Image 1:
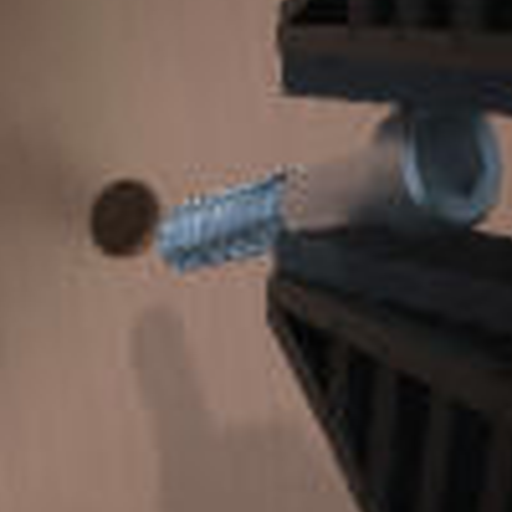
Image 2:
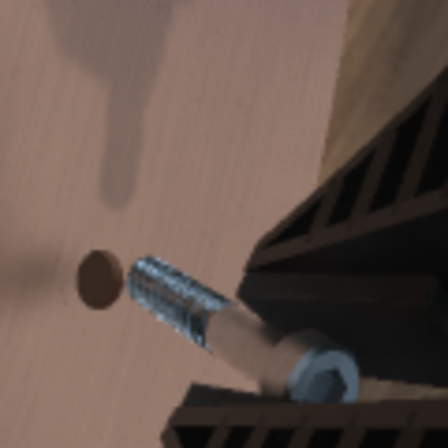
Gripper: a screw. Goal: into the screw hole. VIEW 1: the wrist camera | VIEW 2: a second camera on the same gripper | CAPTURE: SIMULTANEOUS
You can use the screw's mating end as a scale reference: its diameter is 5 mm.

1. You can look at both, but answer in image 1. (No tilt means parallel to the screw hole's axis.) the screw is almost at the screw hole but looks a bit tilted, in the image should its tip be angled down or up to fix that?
its tip should be angled up.
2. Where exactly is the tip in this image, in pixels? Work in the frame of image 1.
(183, 238)
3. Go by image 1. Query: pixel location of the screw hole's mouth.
(126, 219)
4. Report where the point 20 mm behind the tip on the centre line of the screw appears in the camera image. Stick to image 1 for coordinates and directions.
(335, 196)
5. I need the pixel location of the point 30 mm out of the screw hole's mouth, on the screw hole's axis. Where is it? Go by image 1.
(335, 283)
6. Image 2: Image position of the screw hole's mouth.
(100, 279)
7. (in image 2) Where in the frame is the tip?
(145, 279)
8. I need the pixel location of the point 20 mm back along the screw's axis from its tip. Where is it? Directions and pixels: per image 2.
(244, 342)
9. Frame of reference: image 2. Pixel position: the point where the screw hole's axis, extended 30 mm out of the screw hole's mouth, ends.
(290, 298)
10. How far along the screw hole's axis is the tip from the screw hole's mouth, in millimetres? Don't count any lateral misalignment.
9 mm
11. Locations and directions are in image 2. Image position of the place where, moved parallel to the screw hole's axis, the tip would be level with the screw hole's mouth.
(97, 275)
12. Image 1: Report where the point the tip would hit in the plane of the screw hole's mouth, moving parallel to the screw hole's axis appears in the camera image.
(132, 222)
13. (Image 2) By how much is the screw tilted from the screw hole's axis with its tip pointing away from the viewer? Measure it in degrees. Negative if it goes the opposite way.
+8
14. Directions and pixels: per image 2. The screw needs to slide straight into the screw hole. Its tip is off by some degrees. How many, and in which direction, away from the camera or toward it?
8 degrees, away from the camera.
